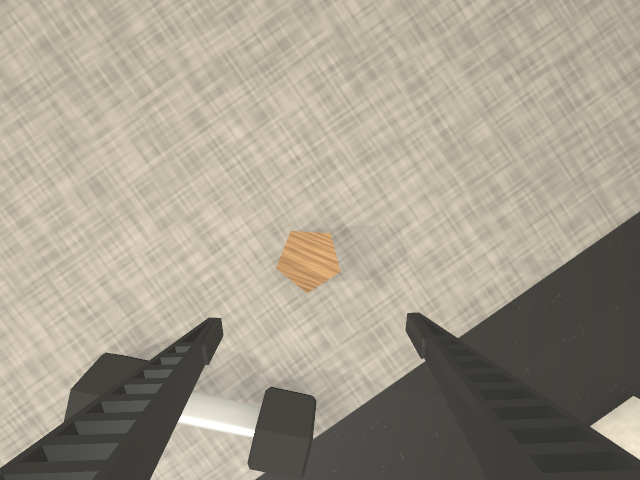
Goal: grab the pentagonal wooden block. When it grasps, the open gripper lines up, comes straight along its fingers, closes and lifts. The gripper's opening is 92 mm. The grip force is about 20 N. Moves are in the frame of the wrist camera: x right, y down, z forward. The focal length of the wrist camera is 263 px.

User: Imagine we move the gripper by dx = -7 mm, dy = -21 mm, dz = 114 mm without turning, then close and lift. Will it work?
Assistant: Yes.

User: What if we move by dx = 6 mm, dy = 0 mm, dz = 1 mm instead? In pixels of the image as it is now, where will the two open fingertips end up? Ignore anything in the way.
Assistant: (236, 325) and (417, 321)

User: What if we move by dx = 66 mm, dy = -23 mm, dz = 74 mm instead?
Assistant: (342, 265) and (459, 262)
